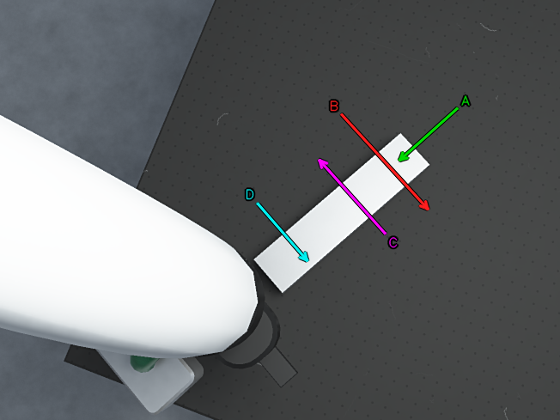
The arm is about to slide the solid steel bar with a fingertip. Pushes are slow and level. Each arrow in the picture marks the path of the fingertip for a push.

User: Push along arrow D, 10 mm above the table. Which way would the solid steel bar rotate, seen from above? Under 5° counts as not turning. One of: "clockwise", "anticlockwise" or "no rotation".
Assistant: anticlockwise
